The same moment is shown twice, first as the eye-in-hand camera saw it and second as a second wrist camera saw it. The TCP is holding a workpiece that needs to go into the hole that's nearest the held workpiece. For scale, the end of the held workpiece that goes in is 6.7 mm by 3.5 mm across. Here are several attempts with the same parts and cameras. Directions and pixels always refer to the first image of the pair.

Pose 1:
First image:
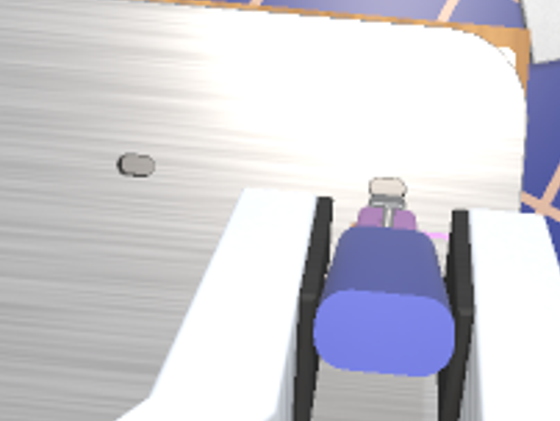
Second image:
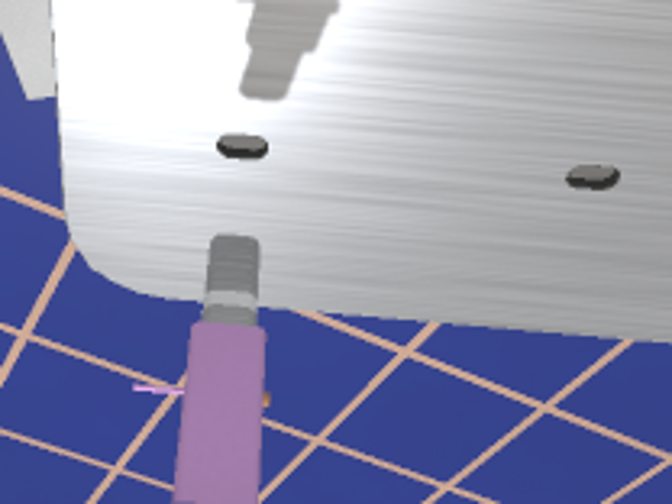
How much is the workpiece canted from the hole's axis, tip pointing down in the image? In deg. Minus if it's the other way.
0

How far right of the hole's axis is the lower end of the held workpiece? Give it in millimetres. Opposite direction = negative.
0.0

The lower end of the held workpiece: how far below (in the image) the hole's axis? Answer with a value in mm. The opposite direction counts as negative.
0.0

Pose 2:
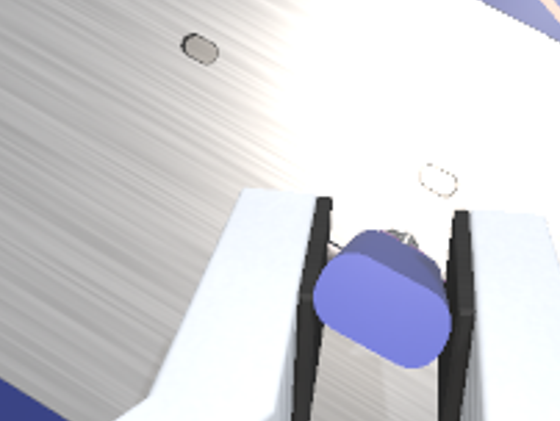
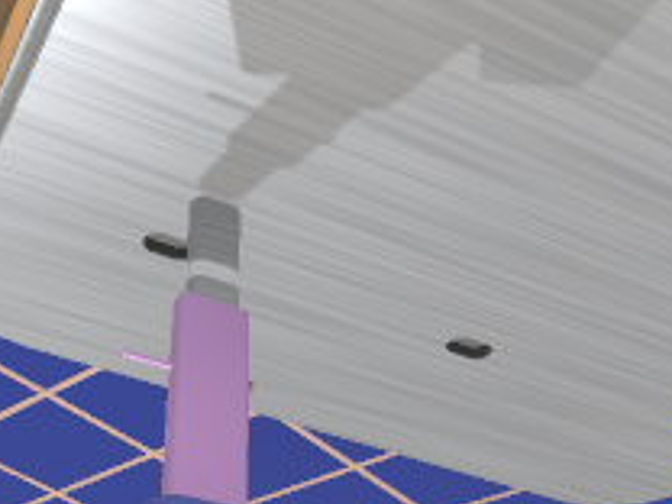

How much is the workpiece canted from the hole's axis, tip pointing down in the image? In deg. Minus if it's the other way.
0

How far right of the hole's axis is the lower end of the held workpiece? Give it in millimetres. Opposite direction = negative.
-6.8

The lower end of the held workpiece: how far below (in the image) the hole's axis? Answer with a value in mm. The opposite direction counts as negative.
10.8

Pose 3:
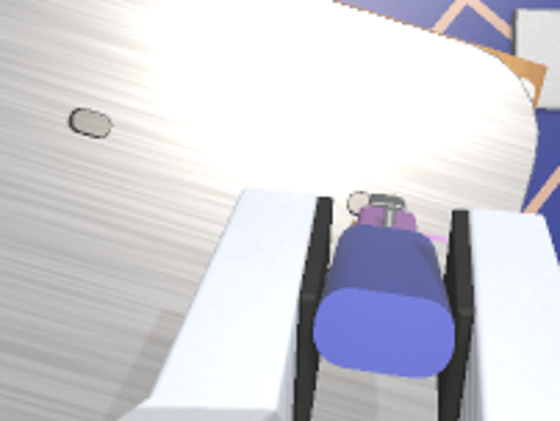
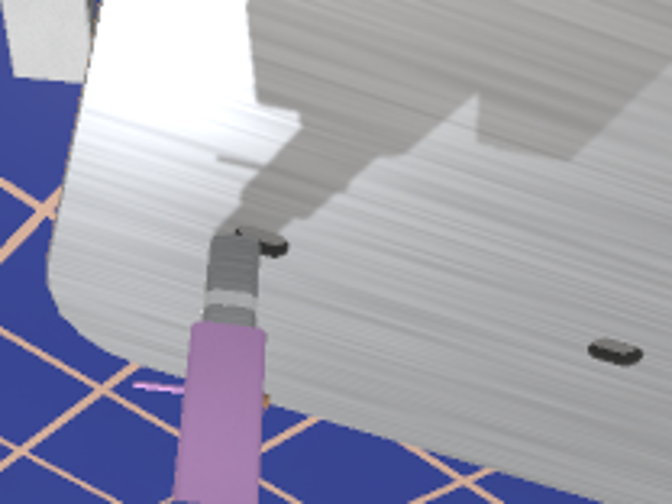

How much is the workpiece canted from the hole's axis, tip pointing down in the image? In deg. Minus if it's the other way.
-1

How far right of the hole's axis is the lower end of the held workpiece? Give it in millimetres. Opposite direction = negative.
3.4

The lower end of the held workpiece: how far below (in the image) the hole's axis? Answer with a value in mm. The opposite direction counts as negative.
-0.4
